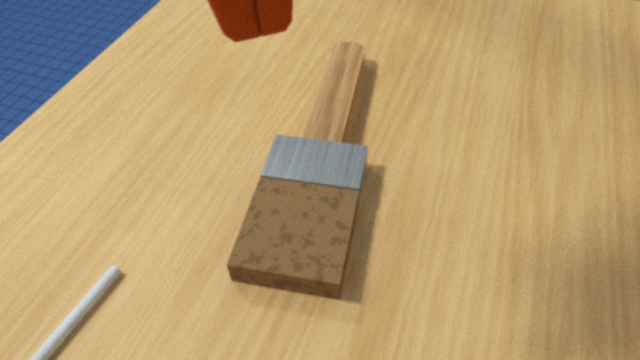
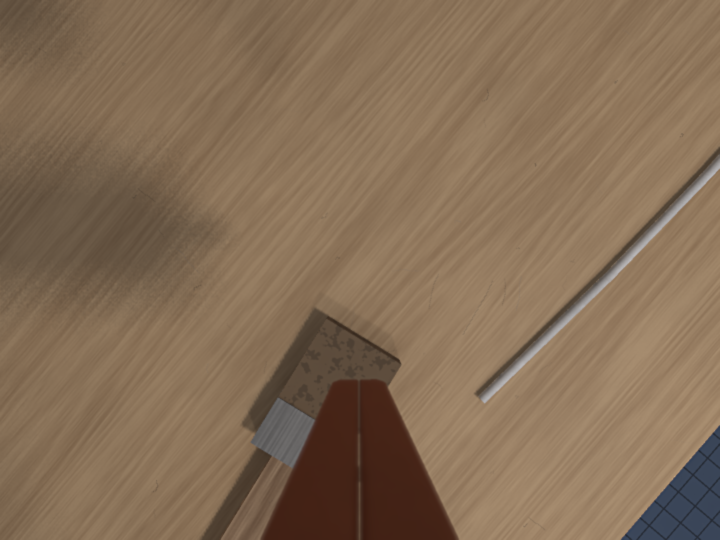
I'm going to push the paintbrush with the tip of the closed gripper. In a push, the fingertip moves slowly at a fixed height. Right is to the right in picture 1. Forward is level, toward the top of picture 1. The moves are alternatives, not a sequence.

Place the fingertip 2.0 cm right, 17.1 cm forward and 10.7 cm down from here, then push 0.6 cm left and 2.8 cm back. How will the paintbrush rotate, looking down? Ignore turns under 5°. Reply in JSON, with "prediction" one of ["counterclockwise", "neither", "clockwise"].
{"prediction": "neither"}

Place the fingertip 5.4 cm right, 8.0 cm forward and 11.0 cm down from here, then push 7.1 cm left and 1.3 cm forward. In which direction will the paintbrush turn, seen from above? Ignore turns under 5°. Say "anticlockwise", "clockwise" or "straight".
anticlockwise

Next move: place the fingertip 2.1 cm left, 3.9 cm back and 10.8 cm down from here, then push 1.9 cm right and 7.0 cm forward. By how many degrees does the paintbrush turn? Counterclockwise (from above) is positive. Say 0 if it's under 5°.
0
